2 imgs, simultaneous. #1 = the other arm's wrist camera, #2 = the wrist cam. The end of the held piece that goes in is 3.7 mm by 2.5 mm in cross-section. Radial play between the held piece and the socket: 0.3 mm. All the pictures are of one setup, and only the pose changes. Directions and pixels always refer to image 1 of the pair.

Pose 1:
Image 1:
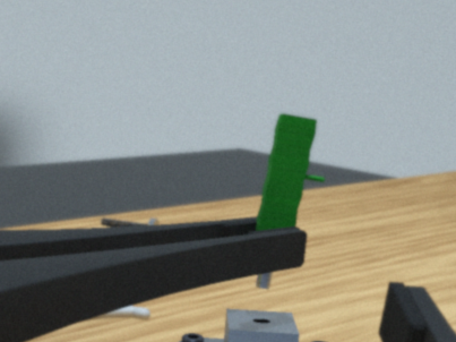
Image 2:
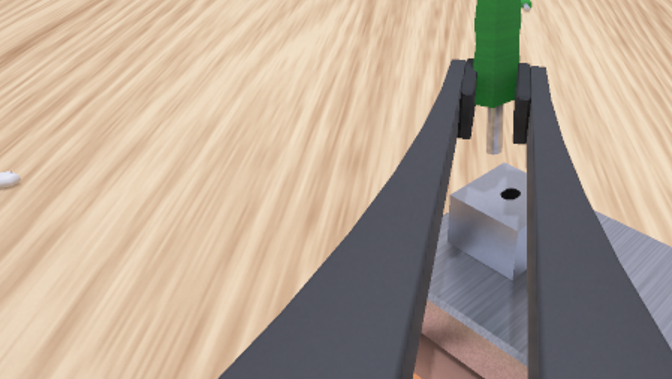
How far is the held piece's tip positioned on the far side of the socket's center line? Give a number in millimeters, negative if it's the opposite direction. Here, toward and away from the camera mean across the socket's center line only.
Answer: 4.6

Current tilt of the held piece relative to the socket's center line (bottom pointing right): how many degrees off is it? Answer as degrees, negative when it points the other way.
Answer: -6

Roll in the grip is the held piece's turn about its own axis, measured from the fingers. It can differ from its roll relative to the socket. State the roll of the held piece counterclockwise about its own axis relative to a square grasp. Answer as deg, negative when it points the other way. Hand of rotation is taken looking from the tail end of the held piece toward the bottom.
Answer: -30

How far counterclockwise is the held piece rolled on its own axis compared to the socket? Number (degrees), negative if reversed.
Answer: 6
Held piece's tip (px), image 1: (262, 287)
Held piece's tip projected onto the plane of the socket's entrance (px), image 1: (259, 314)
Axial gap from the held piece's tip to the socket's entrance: 7.3 mm

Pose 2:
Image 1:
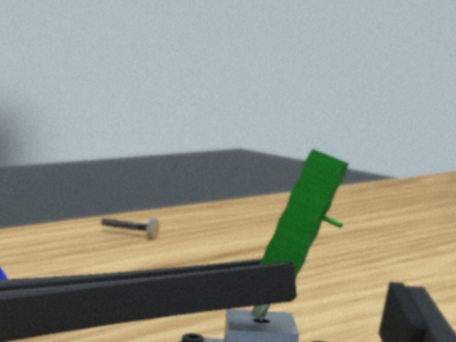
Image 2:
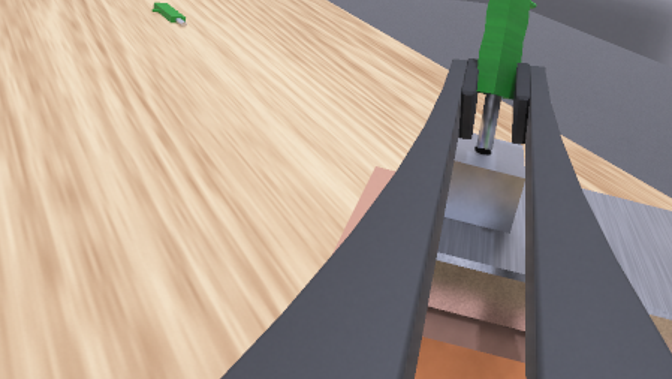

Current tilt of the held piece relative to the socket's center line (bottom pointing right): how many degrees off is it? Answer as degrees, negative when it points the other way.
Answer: -18

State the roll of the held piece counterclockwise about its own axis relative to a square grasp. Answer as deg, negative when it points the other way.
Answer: -26

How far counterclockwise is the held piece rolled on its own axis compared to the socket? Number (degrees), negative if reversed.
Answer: -29
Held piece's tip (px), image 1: (256, 317)
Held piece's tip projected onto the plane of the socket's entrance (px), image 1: (256, 320)
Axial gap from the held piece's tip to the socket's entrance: 0.9 mm
